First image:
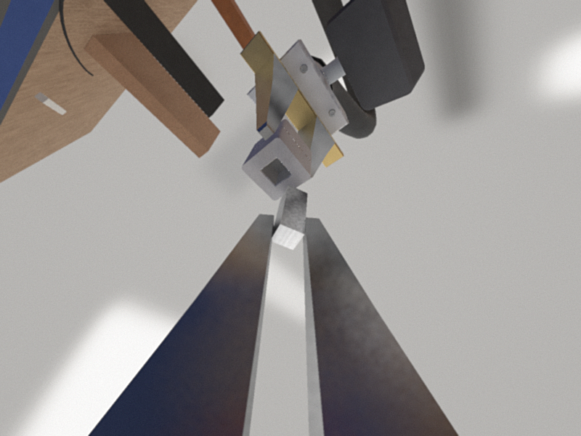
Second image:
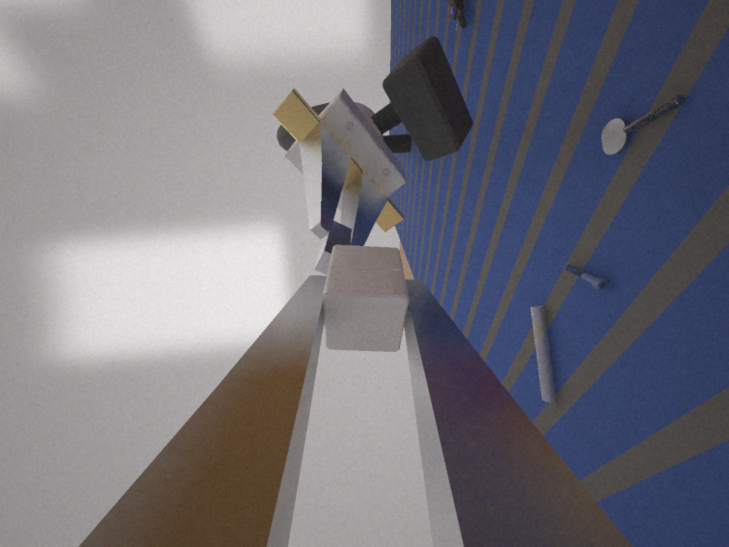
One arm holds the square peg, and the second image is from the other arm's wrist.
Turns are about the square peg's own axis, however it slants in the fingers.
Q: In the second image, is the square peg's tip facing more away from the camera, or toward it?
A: toward
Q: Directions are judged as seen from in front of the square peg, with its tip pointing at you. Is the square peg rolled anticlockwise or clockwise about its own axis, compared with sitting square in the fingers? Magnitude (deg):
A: anticlockwise, 20°
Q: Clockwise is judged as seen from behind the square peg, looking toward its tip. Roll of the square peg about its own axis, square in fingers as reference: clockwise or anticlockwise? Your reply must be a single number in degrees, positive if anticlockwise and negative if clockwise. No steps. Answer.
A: -20
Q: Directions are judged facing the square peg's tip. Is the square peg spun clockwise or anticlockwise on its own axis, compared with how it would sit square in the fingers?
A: anticlockwise
